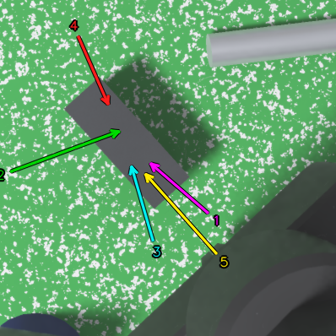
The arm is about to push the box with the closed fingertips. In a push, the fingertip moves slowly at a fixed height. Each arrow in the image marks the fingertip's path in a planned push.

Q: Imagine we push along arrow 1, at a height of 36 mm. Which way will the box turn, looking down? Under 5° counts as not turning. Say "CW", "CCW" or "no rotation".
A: no rotation
